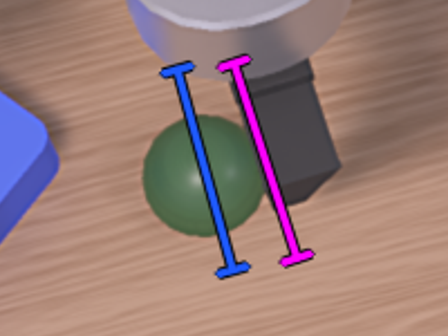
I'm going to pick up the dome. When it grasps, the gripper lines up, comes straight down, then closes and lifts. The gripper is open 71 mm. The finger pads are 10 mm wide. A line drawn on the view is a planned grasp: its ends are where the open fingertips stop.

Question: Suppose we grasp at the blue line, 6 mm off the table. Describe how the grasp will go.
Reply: It's held firmly, and lifts cleanly.
